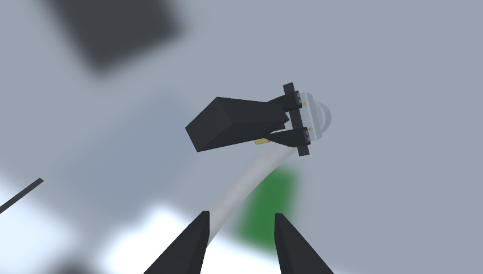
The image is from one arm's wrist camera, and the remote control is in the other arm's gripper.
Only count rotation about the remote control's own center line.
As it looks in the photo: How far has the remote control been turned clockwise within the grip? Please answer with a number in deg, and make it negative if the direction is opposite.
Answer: -19.8

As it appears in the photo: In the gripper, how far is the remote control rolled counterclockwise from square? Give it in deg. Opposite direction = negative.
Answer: +19.8
